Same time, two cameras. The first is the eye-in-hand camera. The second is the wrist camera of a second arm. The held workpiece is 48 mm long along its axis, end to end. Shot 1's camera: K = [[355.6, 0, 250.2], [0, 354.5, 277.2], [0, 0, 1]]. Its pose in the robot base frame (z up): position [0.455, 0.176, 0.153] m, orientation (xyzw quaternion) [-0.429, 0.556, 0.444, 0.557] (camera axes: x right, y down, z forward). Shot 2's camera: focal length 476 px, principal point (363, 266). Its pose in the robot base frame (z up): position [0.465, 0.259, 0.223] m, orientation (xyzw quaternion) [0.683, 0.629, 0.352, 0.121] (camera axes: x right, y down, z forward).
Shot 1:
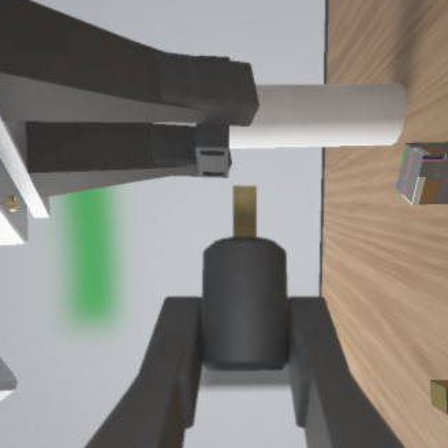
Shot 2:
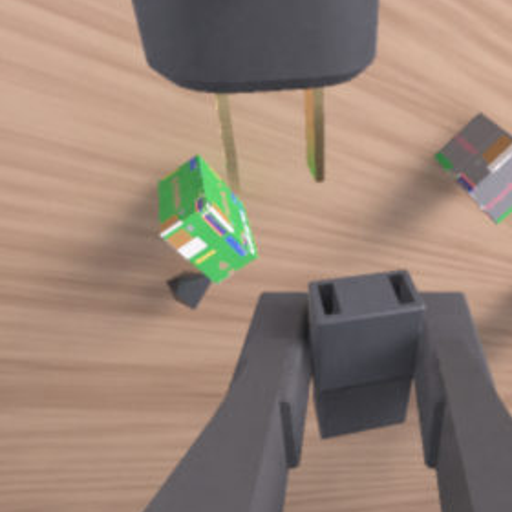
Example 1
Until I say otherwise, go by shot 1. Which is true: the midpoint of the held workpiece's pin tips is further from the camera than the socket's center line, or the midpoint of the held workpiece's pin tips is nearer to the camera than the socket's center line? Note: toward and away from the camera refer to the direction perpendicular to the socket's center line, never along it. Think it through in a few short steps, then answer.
Shot 1: leading end at (244, 196), socket at (213, 164)
Shot 2: leading end at (275, 178), socket at (365, 293)
Let g be the gap along the axis, d the offset away from shot 1's camera, and s the offset to the right in shot 1
s ≈ 9.8 mm
In shot 1 it looks 8.4 mm out along the axis: 0.85 g + 0.52 d - 0.02 s = 8.4
In shot 2 it looks -15.1 mm across the axis (right is positive): 0.96 d - 0.29 s = -15.1
Solving: g = 17.9 mm, d = -12.8 mm
Final answer: nearer

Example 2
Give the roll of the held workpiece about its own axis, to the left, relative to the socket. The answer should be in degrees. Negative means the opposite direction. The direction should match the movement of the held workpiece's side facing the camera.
3

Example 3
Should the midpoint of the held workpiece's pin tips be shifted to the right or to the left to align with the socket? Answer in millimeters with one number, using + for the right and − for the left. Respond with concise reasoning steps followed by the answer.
Leading end at (244, 196), socket at (213, 164)
Gap along the axis ≈ 17.9 mm
Pushed straight in, it lands at (244, 141)
Its miss has a component of 31.1 px to the right
Scale that way ≈ 3.18 px/mm
Offset = 31.1 / 3.18 = 9.8 mm
Final answer: -9.8
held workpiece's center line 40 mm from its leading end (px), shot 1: (244, 337)
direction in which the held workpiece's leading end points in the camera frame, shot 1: [-0.01, -0.97, 0.24]
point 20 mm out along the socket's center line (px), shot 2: (371, 191)
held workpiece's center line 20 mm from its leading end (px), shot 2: (263, 41)
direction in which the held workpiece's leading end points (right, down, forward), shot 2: [-0.04, 0.77, 0.64]
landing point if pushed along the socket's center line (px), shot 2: (283, 267)
